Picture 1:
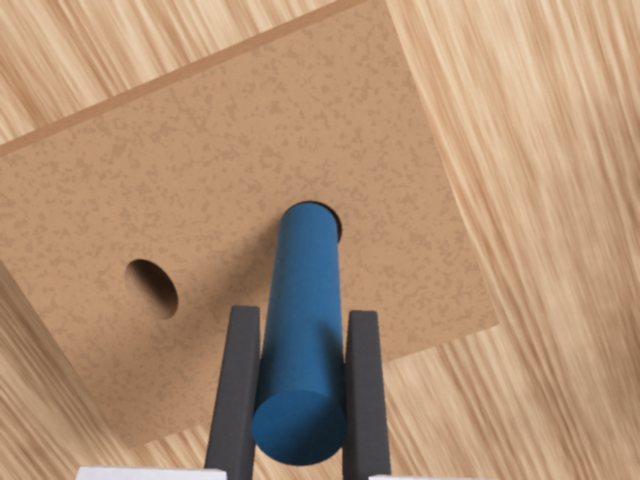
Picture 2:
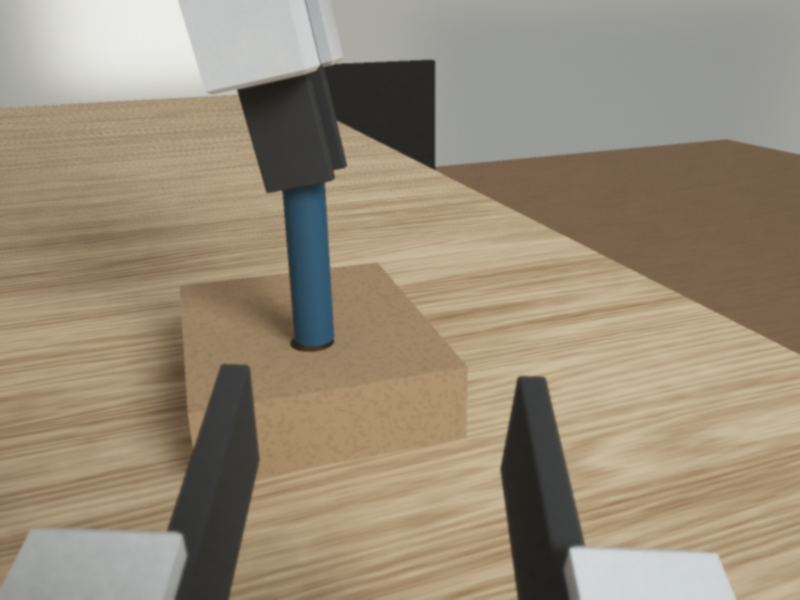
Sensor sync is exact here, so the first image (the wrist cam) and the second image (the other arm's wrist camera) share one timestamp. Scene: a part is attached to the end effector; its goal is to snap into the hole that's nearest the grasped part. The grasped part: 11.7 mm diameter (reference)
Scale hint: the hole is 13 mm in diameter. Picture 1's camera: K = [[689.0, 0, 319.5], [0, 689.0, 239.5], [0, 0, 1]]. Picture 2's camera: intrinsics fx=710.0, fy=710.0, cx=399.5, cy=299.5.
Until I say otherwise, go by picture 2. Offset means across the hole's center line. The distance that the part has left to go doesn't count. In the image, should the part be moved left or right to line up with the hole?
Left
